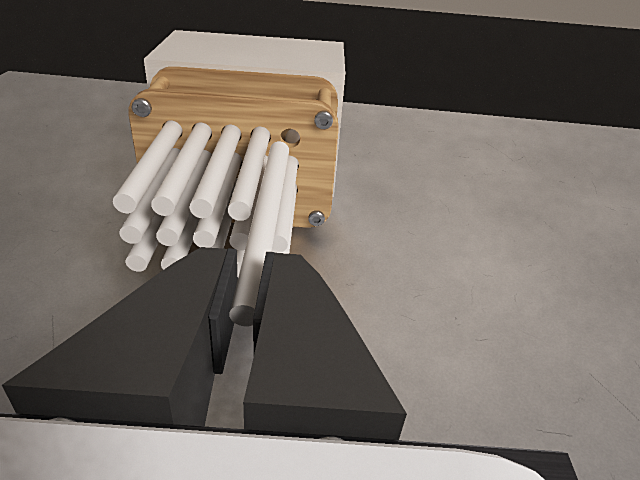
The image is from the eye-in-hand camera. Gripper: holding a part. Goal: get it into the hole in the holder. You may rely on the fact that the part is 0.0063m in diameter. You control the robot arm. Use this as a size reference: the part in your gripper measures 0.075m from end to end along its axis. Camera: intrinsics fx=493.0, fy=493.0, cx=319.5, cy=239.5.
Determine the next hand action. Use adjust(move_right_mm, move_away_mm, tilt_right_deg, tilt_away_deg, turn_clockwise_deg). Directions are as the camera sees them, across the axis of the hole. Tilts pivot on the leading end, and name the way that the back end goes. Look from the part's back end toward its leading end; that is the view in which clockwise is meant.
adjust(2.7, 2.2, 0, -1, 0)
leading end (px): (279, 150)
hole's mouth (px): (290, 138)
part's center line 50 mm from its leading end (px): (259, 243)
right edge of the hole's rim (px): (300, 140)
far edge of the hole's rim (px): (288, 147)
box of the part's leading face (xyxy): [270, 141, 289, 158]
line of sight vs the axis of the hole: 25°
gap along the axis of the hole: 16 mm
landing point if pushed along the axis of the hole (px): (283, 130)
